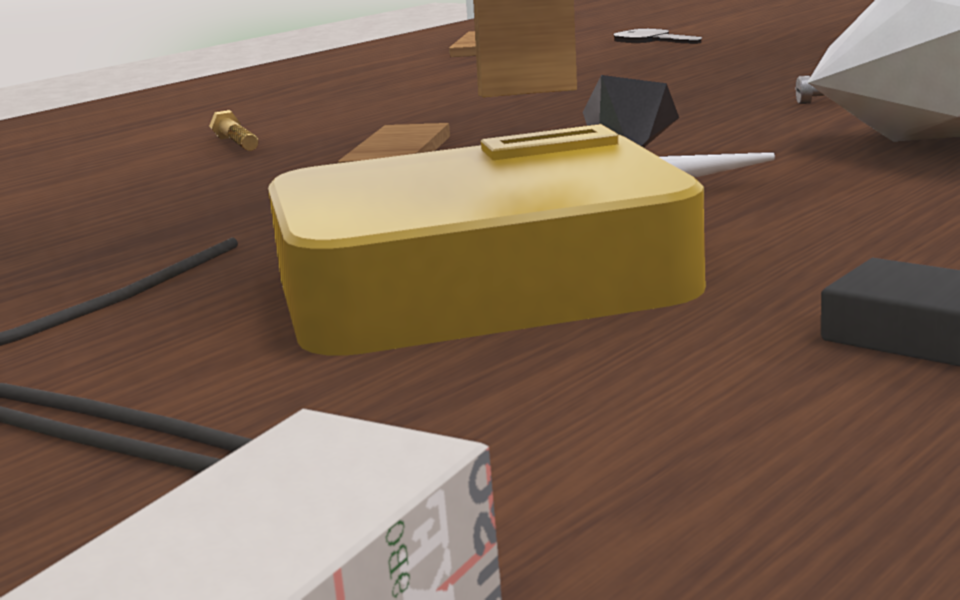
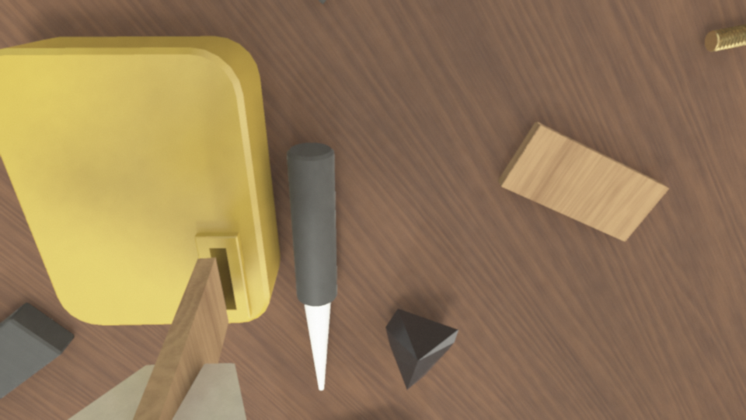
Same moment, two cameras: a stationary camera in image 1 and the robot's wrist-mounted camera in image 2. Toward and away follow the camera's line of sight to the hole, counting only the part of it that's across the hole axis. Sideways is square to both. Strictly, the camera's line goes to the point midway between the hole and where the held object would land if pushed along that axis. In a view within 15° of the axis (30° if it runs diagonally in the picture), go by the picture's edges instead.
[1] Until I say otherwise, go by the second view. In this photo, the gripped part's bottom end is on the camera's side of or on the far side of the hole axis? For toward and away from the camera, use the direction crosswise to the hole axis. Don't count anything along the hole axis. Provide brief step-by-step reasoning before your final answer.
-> The second view: leading end at [214, 290], hole at [223, 280]
The first view: leading end at [527, 92], hole at [548, 136]
Let g be the gap along the axis, d the offset away from the second view's camera, and s the offset to the right in the second view
s ≈ -1.2 mm
In the second view it looks 3.6 mm out along the axis: 0.63 g + 0.77 d = 3.6
In the first view it looks 10.5 mm out along the axis: 0.98 g - 0.05 d + 0.21 s = 10.5
Solving: g = 10.8 mm, d = -4.1 mm
So: Camera's side
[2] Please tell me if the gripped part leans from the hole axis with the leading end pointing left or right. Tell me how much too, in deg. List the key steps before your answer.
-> Leading end at [214, 290]
30 mm back along its center line: [186, 377]
If it were straight, that would be at [175, 373]
The difference has a component of 11.4 px right
At about 4.6 px/mm, that's 11.4 / 4.6 = 2.5 mm
Its back end leans asin(2.5 / 30) = 5° that way, so its leading end points left
So: 5° left
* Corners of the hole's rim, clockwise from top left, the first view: [499, 140], [592, 128], [598, 132], [504, 144]
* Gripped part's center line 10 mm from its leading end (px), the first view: [525, 50]
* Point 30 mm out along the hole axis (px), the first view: [540, 9]
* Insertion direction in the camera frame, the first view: [0.08, 0.94, 0.33]
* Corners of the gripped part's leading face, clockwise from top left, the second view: [197, 258], [215, 257], [228, 320], [212, 321]
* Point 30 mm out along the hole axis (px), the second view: [191, 352]
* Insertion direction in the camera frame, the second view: [-0.02, -0.46, 0.89]
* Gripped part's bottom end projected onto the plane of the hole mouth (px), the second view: [224, 268]
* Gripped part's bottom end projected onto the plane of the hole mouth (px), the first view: [530, 137]
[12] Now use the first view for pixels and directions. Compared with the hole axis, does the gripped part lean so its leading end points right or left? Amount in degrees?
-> 1° left
